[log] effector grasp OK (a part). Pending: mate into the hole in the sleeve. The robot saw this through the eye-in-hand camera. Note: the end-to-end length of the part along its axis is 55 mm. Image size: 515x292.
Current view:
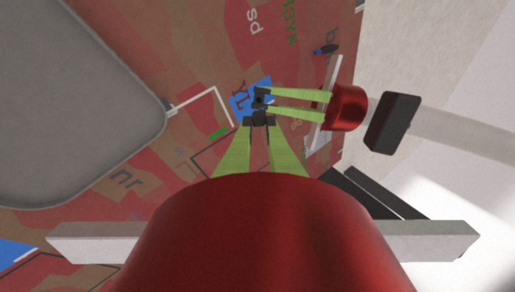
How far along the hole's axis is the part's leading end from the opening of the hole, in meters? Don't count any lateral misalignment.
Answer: Can't tell exactly when looking along the axis: about 0.021 to 0.043 m. A look from the side would settle it.
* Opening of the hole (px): [258, 100]
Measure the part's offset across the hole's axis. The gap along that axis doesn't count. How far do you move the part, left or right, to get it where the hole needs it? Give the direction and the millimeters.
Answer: 3 mm left
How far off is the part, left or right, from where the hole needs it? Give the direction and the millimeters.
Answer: 3 mm right
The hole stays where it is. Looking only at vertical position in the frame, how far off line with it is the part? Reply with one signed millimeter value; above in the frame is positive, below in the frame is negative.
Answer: -5 mm
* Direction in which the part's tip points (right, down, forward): [0.07, -0.37, 0.92]
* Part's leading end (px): [261, 109]
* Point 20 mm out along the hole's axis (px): [258, 103]
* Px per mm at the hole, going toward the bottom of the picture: 0.9
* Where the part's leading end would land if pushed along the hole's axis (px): [261, 105]
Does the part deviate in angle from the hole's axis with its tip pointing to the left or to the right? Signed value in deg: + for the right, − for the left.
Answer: 3
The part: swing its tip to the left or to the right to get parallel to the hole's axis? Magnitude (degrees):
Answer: Left, 3°
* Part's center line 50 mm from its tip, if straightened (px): [261, 123]
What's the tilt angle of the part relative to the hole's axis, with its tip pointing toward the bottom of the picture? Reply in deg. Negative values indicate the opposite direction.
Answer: 1
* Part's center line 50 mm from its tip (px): [258, 122]
